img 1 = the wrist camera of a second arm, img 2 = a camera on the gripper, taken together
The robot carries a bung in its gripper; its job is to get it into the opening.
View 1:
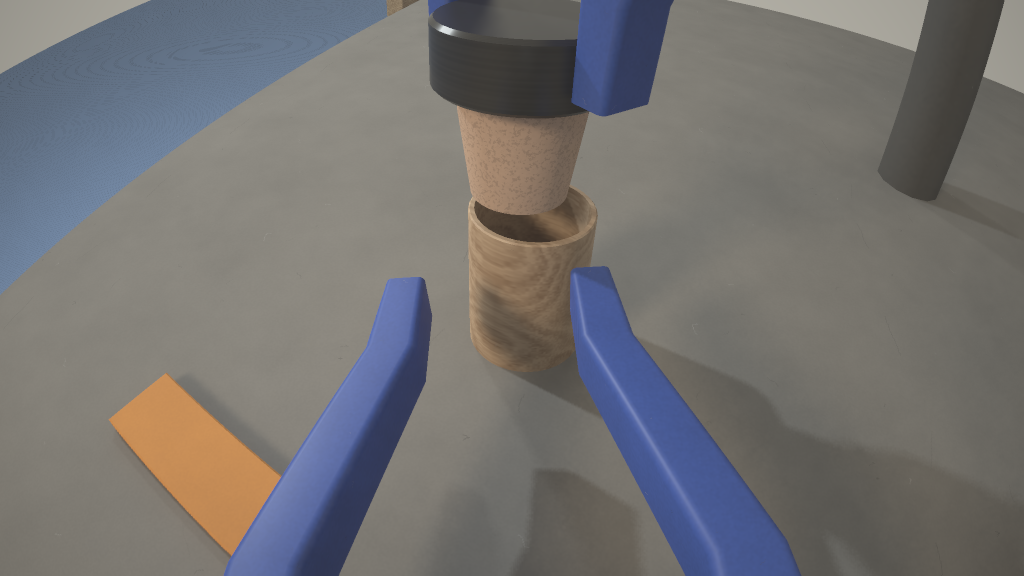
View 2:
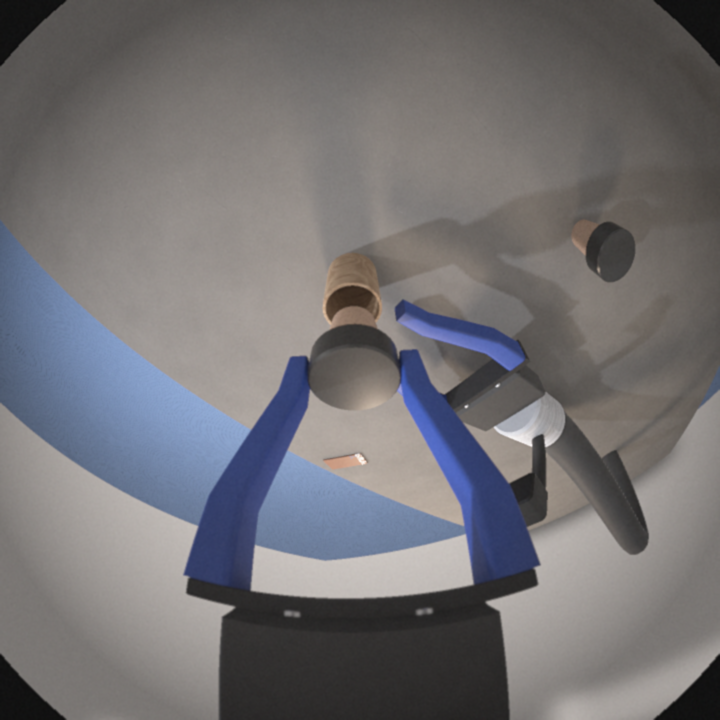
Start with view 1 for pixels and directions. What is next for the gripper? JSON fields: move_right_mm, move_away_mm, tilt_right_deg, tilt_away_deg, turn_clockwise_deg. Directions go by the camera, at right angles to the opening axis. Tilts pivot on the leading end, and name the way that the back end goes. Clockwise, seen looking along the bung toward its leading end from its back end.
{"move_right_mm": 4.0, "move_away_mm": 3.8, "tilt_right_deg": 0, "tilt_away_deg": 0, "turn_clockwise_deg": 0}
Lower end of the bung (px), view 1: (519, 188)
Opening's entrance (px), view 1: (533, 207)
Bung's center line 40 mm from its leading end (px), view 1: (526, 34)
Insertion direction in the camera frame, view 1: [-0.03, 0.76, 0.65]
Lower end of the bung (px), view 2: (353, 324)
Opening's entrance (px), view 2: (352, 309)
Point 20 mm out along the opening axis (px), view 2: (352, 329)
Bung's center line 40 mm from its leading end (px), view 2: (354, 375)
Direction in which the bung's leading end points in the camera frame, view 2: [-0.03, -0.67, 0.74]
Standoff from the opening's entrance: 8.0 mm
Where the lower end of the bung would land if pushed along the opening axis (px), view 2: (353, 317)
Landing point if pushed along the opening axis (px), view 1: (517, 214)
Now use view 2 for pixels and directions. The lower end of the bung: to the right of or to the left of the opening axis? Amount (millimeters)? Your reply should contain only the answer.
Right, 0.6 mm
